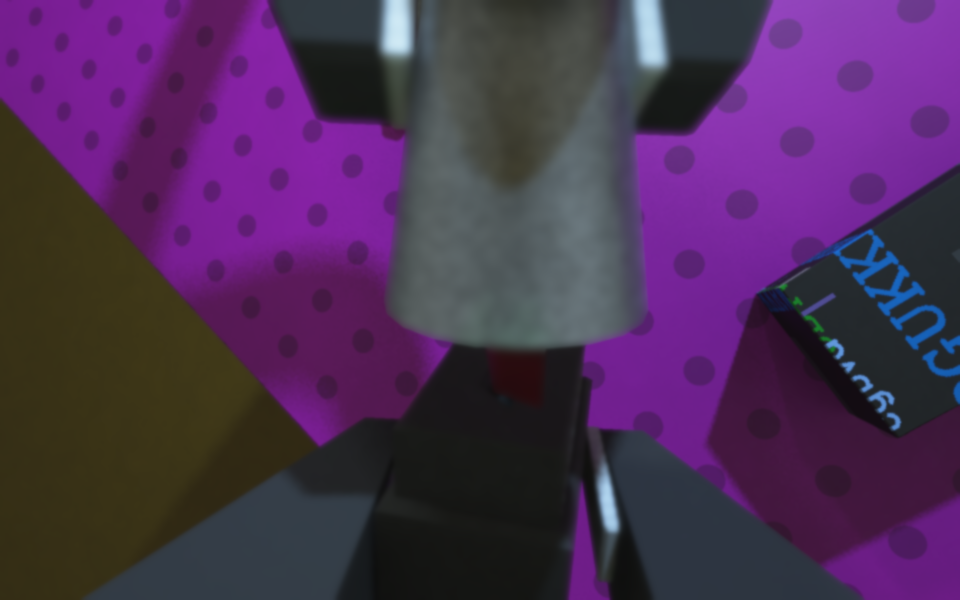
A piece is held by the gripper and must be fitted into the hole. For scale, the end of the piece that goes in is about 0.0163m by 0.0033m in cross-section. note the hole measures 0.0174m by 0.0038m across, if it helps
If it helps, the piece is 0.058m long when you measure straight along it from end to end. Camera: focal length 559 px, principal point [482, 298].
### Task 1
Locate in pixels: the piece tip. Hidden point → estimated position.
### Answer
[507, 362]
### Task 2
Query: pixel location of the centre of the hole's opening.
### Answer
[508, 366]
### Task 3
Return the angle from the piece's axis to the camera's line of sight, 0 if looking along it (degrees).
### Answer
64°
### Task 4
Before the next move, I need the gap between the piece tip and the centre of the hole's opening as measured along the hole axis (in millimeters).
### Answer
7.7 mm
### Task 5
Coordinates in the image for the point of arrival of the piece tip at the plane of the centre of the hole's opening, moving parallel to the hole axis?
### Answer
[503, 438]
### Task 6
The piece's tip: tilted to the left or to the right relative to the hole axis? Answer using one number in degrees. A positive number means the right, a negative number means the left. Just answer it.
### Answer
1
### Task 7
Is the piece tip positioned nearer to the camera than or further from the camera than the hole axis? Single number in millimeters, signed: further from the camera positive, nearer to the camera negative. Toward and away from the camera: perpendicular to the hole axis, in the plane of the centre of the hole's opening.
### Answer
-14.6
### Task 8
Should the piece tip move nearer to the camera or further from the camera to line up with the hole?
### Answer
Further
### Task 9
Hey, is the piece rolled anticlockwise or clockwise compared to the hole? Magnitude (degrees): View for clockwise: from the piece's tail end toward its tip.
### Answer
Anticlockwise, 18°
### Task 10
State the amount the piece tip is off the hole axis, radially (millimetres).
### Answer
14.6 mm
